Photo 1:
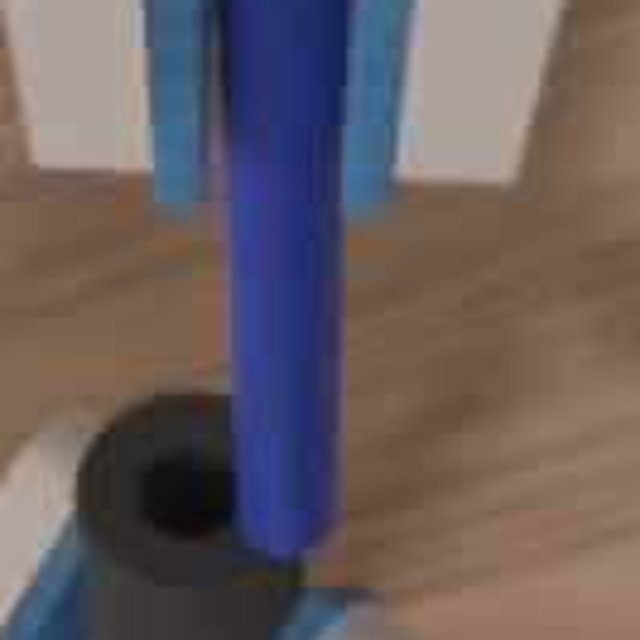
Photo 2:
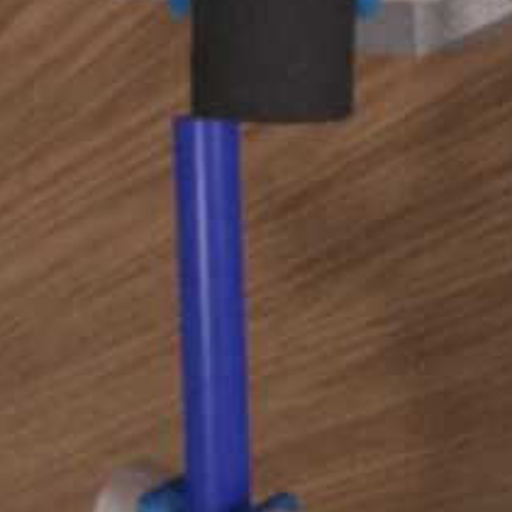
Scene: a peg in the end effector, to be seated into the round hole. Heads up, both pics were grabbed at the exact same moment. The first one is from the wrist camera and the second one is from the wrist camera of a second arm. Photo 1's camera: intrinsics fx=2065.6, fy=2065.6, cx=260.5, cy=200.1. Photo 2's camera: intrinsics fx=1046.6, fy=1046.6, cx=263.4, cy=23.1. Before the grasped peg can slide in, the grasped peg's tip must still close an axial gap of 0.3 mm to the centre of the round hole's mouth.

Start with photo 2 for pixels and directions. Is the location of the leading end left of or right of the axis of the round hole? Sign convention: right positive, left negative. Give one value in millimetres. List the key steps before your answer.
Leading end at [205, 116], round hole at [271, 116]
Gap along the axis ≈ 0.3 mm
Pushed straight in, it lands at [205, 112]
Its miss has a component of 65.9 px left
Scale that way ≈ 12.22 px/mm
Offset = 65.9 / 12.22 = 5.4 mm
=> -5.4
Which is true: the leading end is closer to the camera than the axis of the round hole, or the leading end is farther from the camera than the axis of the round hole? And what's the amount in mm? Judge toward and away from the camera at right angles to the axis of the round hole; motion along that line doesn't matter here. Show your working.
Photo 2: leading end at [205, 116], round hole at [271, 116]
Photo 1: leading end at [288, 513], round hole at [190, 486]
Let g be the gap along the axis, d the offset away from photo 2's camera, and s the offset to the right in photo 2
s ≈ -5.4 mm
In photo 2 it looks 0.1 mm out along the axis: 1.0 g - 0.09 d = 0.1
In photo 1 it looks 5.3 mm across the axis (right is positive): 0.68 d - 0.73 s = 5.3
Solving: g = 0.3 mm, d = 2.0 mm
=> 2.0 mm farther
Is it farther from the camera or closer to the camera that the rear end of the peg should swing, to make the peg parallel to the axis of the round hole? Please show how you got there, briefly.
Leading end at [205, 116]
30 mm back along its center line: [217, 472]
If it were straight, that would be at [199, 478]
The difference has a component of 5.3 px farther from the camera
At about 5.27 px/mm, that's 5.3 / 5.27 = 1.0 mm
Its rear end leans asin(1.0 / 30) = 2° that way, so its leading end points closer to the camera
=> Closer
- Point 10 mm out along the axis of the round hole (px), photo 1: [185, 390]
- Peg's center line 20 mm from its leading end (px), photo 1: [285, 288]
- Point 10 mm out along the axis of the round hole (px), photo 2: [269, 239]
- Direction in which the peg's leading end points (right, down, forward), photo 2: [-0.03, -1.00, -0.04]
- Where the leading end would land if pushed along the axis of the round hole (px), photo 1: [288, 516]
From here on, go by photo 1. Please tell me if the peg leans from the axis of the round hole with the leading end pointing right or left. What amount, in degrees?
1° right
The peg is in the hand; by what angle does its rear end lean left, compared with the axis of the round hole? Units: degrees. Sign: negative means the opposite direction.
1
